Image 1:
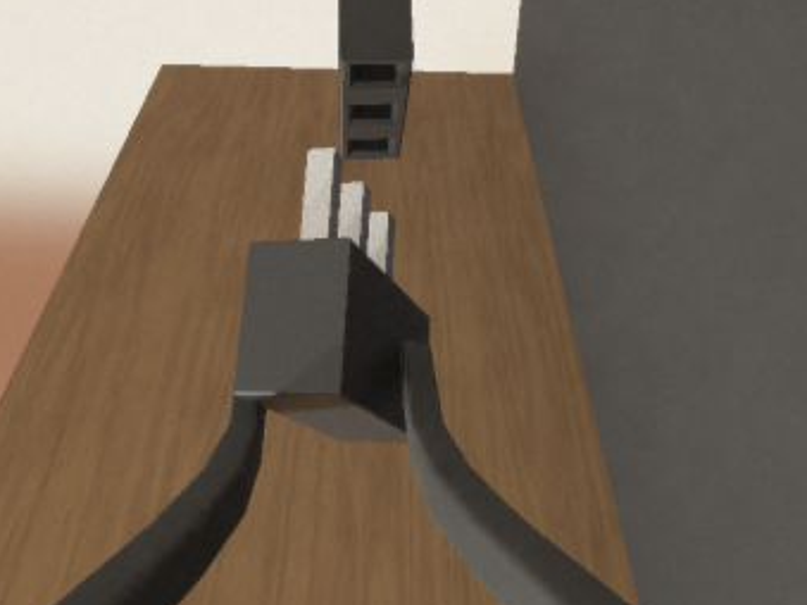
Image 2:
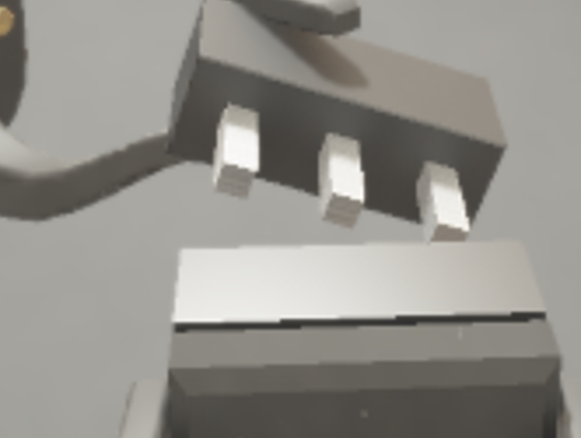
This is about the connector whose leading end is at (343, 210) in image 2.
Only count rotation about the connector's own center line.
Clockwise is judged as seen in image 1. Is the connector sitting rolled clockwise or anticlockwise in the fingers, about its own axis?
Anticlockwise
